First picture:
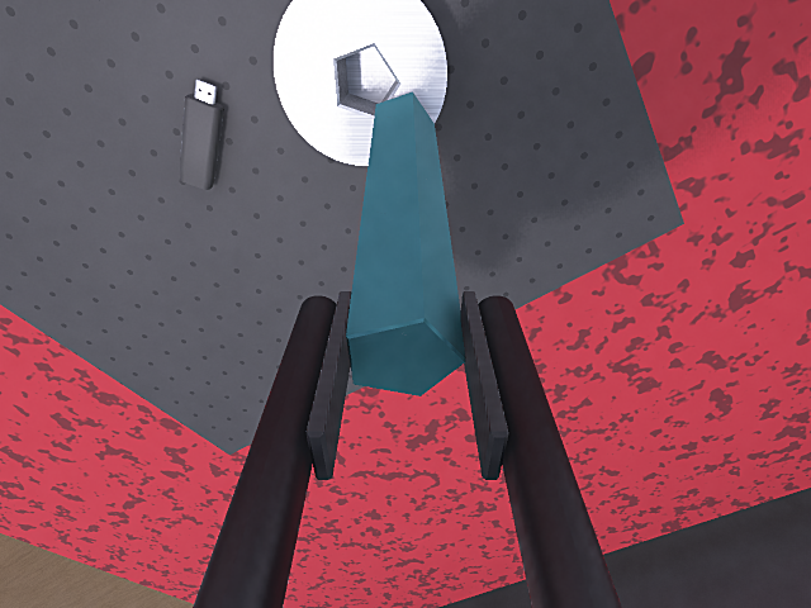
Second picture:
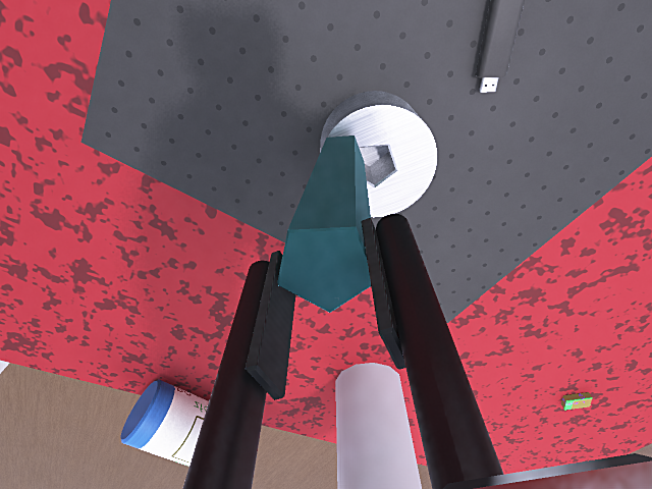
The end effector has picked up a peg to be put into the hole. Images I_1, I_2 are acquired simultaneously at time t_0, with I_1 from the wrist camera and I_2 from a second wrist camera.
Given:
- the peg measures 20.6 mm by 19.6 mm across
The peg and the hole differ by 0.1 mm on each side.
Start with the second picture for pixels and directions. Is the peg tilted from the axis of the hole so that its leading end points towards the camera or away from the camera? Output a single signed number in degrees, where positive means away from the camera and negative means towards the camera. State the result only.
9

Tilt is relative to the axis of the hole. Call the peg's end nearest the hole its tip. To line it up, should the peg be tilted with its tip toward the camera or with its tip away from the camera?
Tilt it 9° with its tip toward the camera.

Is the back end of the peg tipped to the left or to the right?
left

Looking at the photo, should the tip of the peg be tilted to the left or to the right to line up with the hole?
To the left.

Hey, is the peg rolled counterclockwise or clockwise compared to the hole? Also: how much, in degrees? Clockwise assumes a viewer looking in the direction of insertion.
0 degrees

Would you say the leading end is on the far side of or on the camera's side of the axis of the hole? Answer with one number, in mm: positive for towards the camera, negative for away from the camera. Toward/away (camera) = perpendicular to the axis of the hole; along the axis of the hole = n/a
9.7

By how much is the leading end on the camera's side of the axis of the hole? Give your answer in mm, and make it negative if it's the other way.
9.7
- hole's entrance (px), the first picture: (364, 83)
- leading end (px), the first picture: (402, 123)
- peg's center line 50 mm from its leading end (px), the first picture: (402, 198)
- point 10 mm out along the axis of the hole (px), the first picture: (362, 88)
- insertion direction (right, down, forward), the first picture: [0.00, -0.57, 0.82]
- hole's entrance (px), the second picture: (374, 165)
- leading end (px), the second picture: (341, 155)
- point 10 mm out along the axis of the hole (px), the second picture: (377, 173)
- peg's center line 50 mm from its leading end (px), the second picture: (337, 188)
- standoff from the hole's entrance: 3.0 mm
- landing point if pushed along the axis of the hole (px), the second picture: (341, 153)
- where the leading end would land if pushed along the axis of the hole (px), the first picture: (402, 121)
